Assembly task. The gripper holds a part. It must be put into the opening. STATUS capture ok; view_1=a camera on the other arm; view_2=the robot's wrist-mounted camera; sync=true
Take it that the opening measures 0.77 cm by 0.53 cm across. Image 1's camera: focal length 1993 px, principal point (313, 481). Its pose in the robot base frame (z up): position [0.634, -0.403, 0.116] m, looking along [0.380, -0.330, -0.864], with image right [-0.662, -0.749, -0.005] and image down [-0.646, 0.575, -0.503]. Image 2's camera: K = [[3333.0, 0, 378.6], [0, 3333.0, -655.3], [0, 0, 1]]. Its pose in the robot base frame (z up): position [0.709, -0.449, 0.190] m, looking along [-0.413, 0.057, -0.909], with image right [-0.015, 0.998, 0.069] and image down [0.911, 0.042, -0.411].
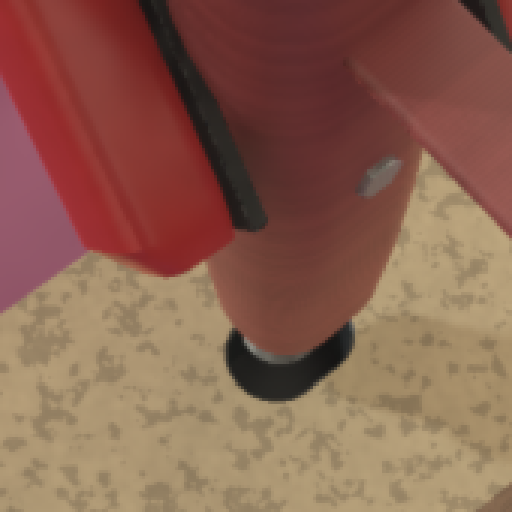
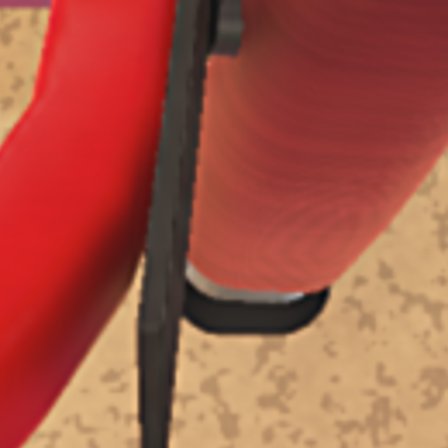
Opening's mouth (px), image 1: (290, 343)
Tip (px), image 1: (297, 315)
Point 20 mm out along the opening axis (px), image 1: (341, 164)
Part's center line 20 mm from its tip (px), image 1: (304, 157)
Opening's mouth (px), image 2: (249, 279)
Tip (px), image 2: (248, 258)
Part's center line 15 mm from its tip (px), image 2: (308, 138)
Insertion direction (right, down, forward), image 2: [-0.07, 0.59, 0.81]
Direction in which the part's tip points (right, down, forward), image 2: [-0.21, 0.57, 0.79]
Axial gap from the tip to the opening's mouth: 0.32 cm
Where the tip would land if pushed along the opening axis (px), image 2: (246, 282)
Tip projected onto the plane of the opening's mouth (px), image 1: (290, 340)
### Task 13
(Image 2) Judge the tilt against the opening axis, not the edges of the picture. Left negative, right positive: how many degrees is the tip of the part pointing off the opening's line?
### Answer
-8.1°
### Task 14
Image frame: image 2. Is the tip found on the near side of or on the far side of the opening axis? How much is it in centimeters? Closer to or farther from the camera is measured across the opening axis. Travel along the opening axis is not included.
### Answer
0.02 cm to the near side
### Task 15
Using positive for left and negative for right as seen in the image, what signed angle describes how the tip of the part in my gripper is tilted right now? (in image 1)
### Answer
-4.8°
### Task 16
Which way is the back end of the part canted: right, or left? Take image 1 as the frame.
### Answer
It's canted left.
